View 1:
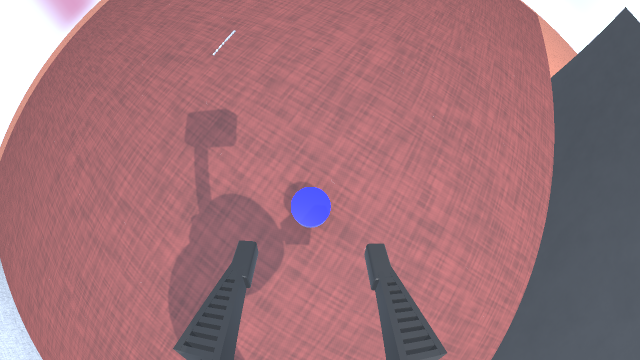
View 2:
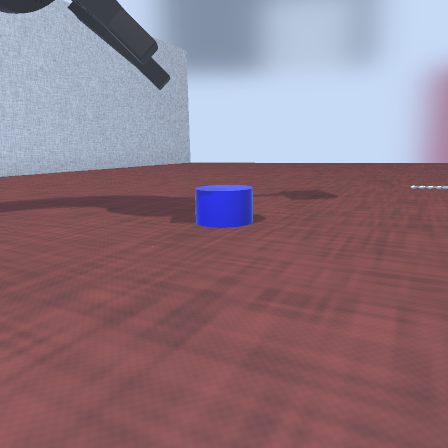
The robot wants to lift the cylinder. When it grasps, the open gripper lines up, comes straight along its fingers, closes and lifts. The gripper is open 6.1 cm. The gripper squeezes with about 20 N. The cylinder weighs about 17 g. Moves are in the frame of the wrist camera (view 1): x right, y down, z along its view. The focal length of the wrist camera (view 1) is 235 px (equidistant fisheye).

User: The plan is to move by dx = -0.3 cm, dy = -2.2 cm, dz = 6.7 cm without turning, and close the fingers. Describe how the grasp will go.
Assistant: The fingers miss it, and close on air.
